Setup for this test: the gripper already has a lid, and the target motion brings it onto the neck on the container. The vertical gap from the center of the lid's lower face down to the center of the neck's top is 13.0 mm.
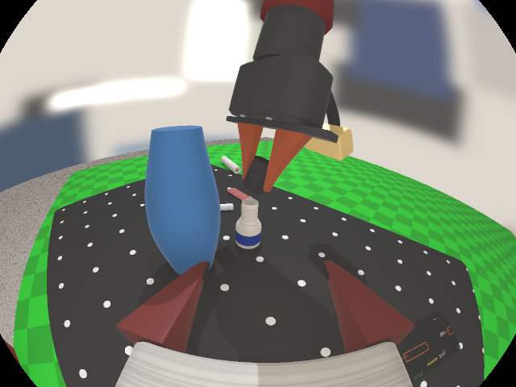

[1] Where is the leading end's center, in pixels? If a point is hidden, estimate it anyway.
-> (252, 188)

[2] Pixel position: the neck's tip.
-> (250, 201)

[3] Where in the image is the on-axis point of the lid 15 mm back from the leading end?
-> (259, 174)

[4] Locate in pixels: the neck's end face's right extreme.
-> (258, 202)

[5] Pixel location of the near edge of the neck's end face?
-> (249, 205)

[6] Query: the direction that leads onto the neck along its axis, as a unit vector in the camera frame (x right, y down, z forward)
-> [-0.08, 0.90, 0.43]

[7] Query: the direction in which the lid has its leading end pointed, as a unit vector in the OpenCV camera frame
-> [-0.43, 0.82, 0.37]

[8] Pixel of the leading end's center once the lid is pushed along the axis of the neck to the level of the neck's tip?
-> (251, 199)

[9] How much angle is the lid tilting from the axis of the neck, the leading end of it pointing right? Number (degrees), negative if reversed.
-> -21.0

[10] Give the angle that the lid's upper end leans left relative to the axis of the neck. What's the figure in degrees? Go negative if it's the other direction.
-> -21.0

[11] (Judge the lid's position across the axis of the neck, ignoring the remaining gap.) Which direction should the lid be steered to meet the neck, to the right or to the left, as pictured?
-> It should be steered to the left.

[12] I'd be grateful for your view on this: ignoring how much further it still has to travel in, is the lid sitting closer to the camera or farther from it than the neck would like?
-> farther
